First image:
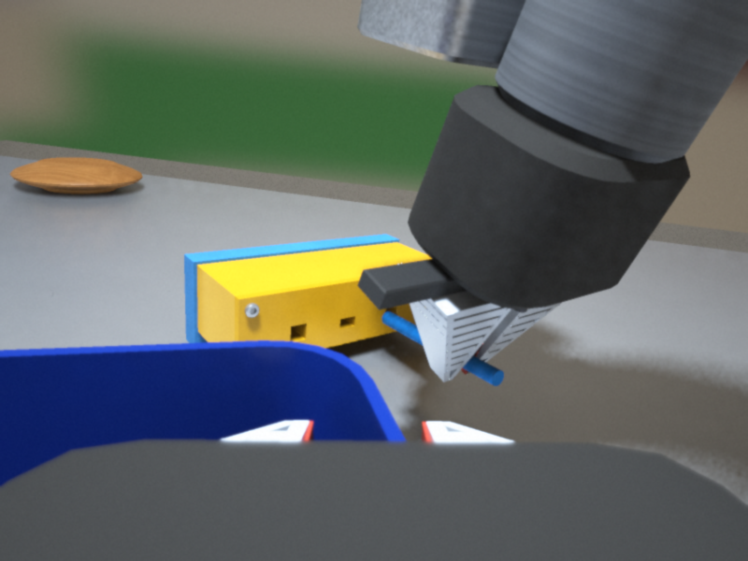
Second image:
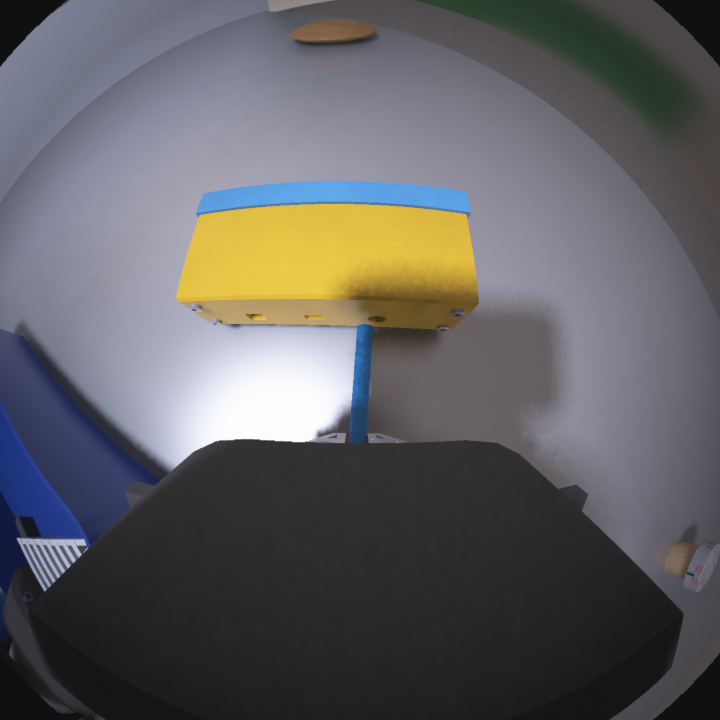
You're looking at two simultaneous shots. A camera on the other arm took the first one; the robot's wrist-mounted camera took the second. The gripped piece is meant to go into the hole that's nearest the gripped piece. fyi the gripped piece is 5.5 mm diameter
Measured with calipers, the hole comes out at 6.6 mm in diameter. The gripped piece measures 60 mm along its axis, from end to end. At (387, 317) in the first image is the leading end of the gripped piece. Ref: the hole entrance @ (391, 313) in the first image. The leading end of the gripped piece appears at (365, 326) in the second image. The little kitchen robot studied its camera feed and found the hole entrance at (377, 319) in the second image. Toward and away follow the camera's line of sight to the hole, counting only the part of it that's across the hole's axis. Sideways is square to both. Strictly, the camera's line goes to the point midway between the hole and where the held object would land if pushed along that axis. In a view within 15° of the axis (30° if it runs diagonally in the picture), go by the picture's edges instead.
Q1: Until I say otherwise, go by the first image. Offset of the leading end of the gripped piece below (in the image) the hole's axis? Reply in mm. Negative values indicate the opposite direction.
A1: 2.3

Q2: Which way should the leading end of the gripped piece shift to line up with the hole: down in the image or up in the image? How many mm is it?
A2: Up, 2.3 mm

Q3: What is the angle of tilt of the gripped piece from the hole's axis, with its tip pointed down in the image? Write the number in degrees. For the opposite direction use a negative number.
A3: 1

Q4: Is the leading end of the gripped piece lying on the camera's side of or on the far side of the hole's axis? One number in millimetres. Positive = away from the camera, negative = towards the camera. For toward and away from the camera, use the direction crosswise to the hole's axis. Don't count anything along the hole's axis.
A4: -3.5

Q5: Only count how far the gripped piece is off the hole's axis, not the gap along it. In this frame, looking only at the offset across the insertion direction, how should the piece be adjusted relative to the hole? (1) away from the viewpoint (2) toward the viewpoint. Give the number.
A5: 1

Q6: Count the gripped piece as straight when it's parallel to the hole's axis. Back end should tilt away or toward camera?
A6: away

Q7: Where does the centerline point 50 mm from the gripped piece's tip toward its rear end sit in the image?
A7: (476, 366)

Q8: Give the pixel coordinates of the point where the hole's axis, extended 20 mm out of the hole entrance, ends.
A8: (423, 332)

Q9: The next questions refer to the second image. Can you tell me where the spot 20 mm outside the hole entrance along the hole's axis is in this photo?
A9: (376, 376)

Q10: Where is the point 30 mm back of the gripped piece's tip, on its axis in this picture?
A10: (359, 415)

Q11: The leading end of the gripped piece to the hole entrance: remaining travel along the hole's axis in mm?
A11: 2.8 mm

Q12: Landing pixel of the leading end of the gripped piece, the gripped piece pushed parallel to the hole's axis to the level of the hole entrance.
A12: (365, 319)

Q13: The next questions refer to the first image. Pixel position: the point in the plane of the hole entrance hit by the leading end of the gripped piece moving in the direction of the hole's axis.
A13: (382, 315)

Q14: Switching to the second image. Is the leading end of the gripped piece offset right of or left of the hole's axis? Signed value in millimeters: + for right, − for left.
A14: -4.2

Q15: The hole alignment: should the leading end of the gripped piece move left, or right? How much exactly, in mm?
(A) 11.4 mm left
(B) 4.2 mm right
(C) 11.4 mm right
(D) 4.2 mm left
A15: B
